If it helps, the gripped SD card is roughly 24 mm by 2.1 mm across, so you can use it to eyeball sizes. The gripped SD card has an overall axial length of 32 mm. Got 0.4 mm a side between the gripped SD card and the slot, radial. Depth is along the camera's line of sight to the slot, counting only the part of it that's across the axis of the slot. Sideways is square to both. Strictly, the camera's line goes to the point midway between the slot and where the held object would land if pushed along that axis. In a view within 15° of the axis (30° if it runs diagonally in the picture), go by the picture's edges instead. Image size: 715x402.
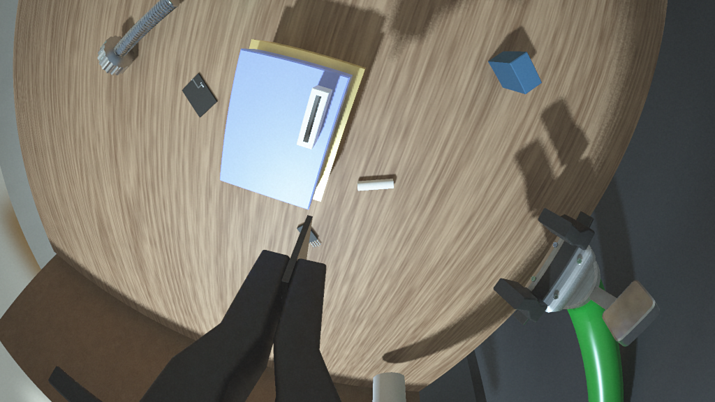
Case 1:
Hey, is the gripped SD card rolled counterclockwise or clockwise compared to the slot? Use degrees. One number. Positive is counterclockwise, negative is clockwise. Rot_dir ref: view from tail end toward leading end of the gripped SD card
6
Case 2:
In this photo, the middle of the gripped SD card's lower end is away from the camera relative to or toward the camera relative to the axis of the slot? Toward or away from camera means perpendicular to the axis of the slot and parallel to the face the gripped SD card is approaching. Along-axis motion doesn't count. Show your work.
Leading end at (307, 238), slot at (311, 119)
Gap along the axis ≈ 44.2 mm
Pushed straight in, it lands at (323, 188)
Its miss has a component of 55.8 px away from the camera
Scale that way ≈ 1.81 px/mm
Offset = 55.8 / 1.81 = 30.8 mm
So: away
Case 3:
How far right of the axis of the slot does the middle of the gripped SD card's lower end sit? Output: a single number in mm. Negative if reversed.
21.7
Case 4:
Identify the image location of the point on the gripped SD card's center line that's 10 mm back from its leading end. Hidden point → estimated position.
(300, 255)
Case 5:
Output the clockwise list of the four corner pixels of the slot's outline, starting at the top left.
(316, 94), (321, 96), (308, 143), (302, 141)
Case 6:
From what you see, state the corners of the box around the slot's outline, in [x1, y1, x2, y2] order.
[302, 94, 321, 143]
